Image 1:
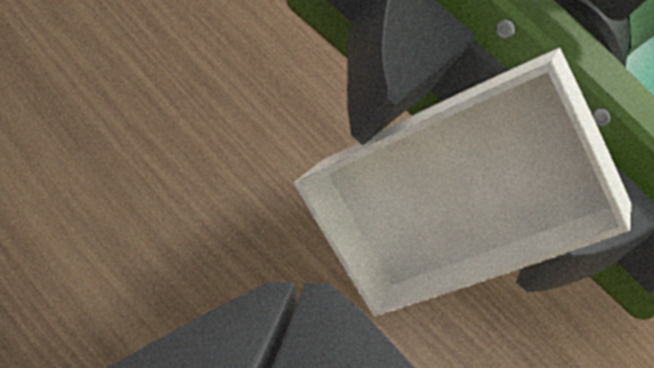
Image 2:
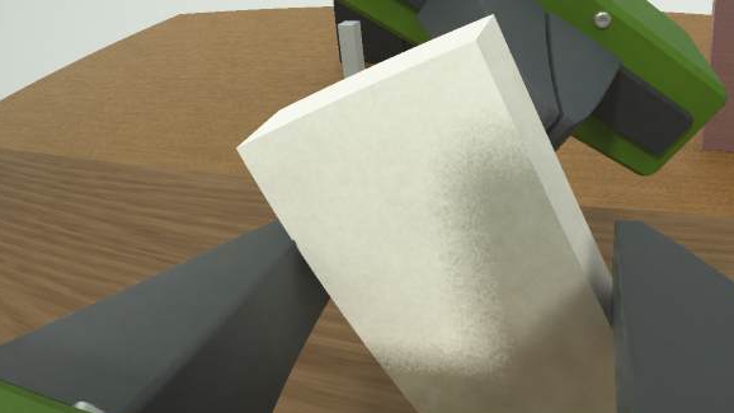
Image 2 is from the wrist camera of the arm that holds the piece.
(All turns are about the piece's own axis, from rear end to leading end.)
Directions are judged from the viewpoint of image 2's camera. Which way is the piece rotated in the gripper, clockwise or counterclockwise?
counterclockwise
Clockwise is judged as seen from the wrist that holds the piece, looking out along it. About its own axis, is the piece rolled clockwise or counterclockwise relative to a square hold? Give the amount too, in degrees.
counterclockwise, 22 degrees
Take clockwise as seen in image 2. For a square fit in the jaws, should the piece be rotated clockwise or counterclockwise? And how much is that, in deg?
clockwise, 22 degrees
